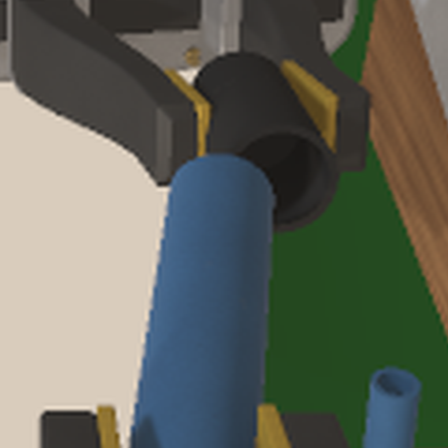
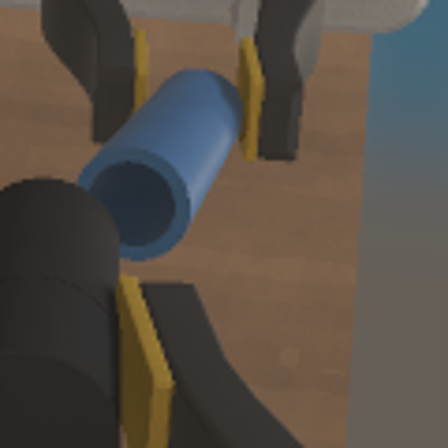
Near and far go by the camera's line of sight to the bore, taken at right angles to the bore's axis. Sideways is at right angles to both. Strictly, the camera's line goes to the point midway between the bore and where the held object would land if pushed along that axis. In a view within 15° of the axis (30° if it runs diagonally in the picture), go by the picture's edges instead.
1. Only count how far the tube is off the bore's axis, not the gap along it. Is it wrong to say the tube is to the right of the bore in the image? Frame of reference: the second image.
No

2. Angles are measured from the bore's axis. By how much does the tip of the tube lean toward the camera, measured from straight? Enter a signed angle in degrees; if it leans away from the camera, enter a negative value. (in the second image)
13°

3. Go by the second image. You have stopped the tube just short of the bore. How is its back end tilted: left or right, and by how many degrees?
Right, 11°

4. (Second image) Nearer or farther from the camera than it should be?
nearer

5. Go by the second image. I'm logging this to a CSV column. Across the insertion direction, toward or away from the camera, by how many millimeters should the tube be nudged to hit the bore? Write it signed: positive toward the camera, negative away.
-1

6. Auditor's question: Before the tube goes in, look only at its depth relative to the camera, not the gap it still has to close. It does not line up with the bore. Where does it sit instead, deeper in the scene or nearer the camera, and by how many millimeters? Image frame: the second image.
Nearer the camera, 1 mm
